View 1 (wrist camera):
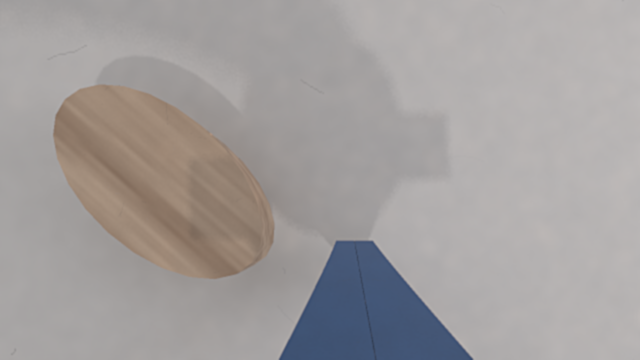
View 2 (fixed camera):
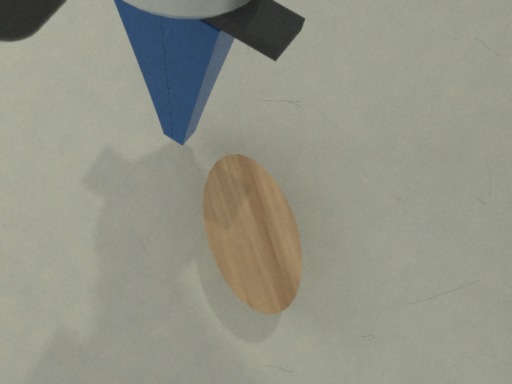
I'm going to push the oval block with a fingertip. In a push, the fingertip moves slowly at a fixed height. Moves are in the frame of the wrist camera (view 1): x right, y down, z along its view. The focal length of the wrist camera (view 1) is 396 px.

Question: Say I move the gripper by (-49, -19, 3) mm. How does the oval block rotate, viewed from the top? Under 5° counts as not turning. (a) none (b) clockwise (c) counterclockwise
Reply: a

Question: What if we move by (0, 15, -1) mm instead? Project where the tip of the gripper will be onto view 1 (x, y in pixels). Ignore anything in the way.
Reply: (354, 292)

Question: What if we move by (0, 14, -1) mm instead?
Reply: (354, 290)

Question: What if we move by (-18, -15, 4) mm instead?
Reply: (310, 216)
